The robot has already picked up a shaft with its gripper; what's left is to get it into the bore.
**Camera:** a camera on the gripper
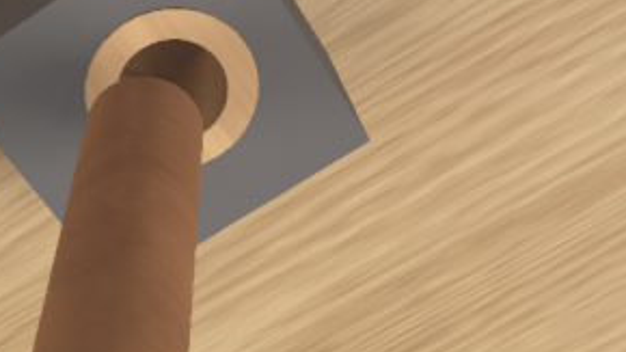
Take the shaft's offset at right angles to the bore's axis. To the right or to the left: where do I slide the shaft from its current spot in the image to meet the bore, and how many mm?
To the right, 6.6 mm
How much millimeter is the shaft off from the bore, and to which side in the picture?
6.6 mm to the left
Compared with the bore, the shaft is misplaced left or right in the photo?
Left
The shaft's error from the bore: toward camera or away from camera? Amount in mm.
Toward camera, 1.3 mm.
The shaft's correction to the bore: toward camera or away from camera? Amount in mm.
Away from camera, 1.3 mm.
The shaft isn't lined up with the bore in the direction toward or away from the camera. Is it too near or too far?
Too near
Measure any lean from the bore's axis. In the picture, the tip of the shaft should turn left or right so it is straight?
left
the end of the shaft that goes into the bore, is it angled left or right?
right
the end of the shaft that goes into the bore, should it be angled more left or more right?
left
